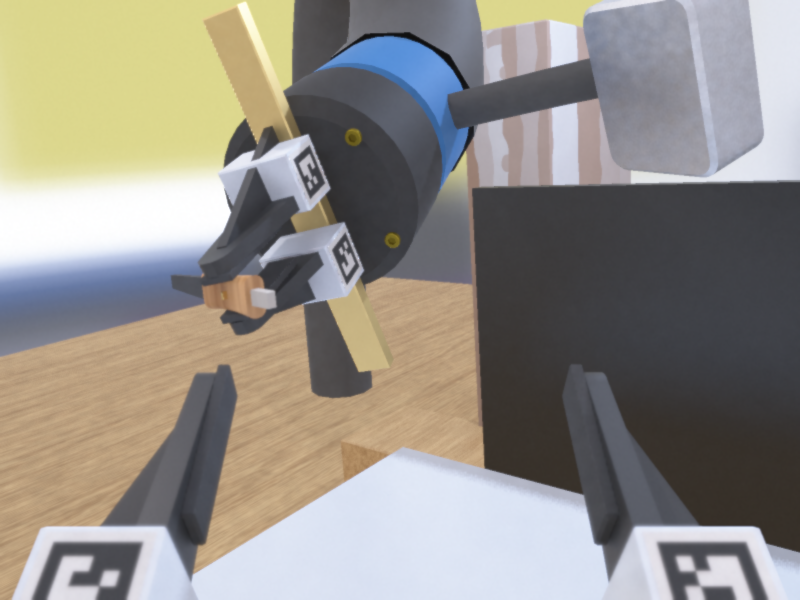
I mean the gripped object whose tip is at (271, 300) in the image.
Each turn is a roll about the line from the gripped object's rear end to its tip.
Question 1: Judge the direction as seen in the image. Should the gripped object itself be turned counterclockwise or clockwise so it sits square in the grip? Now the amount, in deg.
21 degrees counterclockwise
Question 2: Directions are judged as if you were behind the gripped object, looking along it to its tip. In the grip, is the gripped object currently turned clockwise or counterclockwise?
Counterclockwise
